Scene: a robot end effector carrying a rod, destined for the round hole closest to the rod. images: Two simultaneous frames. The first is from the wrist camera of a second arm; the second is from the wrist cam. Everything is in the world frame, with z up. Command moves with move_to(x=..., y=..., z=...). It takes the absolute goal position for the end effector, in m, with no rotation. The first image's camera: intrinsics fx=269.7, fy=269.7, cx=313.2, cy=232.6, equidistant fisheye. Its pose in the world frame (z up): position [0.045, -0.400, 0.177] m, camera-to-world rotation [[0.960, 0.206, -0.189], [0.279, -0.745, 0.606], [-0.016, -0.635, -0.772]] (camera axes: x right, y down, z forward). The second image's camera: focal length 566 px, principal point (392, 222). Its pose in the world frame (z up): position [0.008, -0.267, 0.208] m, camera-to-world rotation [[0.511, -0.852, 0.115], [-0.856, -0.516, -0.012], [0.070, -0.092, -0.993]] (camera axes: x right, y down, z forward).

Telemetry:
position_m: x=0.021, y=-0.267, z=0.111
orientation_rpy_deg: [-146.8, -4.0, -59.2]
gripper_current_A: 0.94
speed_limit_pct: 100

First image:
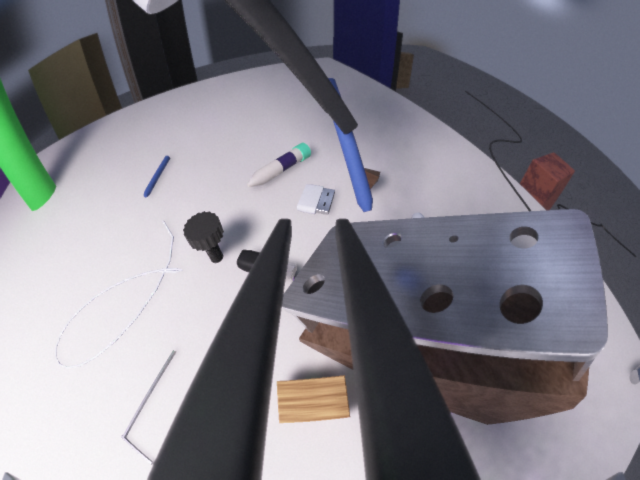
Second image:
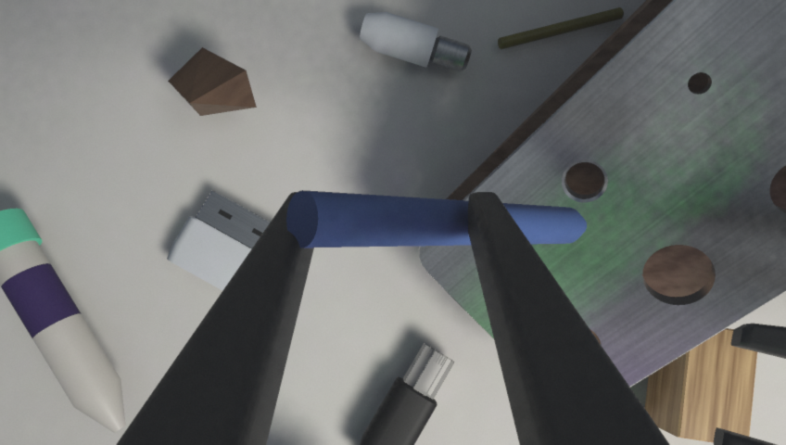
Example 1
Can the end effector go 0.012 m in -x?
move_to(x=0.009, y=-0.267, z=0.111)
